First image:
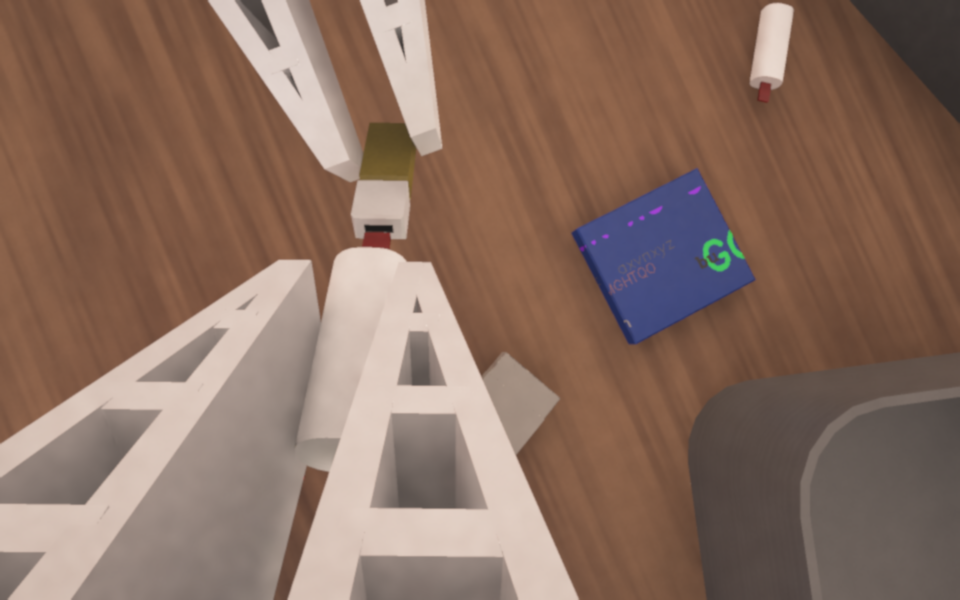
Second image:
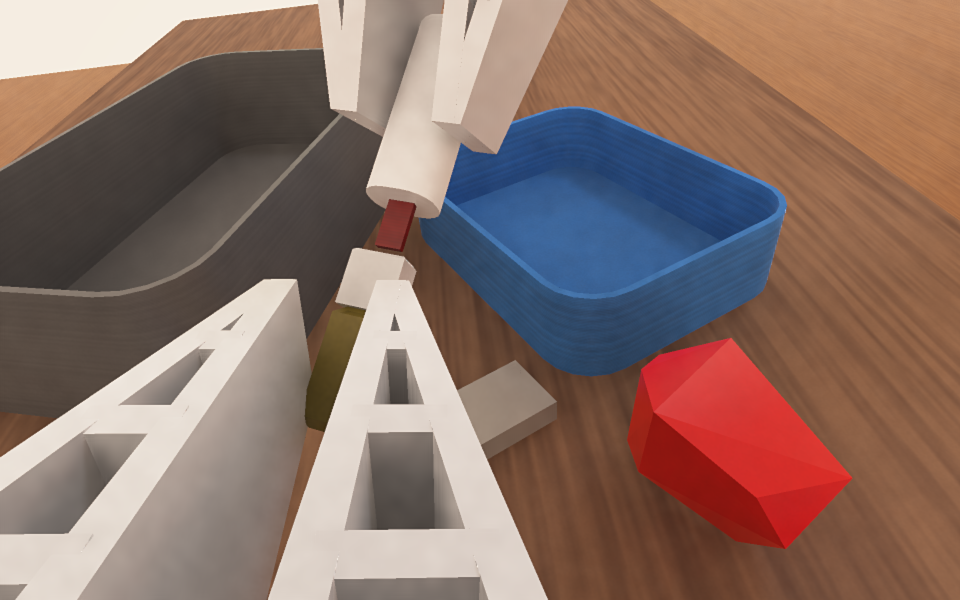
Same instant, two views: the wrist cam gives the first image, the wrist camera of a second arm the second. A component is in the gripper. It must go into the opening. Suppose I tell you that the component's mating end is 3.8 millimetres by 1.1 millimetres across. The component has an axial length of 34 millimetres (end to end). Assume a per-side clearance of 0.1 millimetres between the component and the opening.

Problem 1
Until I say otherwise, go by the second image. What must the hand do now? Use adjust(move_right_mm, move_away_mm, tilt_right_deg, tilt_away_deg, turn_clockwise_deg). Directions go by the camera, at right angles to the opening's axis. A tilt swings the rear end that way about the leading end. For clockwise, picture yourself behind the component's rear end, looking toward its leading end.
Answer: adjust(0.0, 0.0, 0, 0, 0)

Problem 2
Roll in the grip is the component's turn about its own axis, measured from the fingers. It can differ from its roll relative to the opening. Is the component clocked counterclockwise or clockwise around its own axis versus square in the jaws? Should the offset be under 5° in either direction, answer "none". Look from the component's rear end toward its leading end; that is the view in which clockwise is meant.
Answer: none

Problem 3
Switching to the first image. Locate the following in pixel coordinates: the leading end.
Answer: (377, 235)

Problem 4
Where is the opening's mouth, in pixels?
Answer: (378, 228)

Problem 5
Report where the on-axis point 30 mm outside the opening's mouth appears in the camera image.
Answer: (350, 411)

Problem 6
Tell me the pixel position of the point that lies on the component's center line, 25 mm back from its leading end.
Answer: (354, 383)

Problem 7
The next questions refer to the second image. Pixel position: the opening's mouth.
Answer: (385, 257)

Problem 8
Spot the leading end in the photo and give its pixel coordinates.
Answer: (388, 248)

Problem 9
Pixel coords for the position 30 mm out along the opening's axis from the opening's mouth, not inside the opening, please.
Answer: (444, 68)

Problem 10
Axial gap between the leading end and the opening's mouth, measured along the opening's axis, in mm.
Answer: 1.3 mm

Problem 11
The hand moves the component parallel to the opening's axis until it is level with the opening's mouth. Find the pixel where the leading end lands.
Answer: (385, 257)

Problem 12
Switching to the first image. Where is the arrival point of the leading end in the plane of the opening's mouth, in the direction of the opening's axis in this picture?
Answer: (378, 228)
